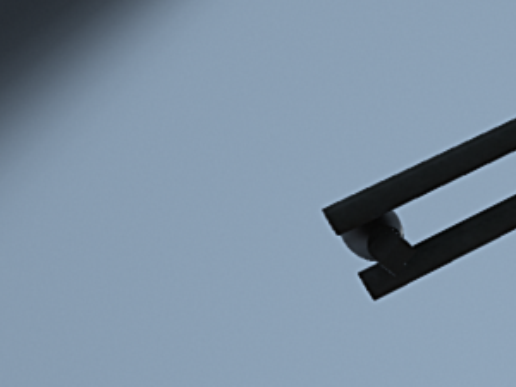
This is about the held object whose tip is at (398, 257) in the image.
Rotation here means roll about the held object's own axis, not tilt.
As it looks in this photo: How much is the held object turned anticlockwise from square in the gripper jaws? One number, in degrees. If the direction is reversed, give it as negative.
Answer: 24
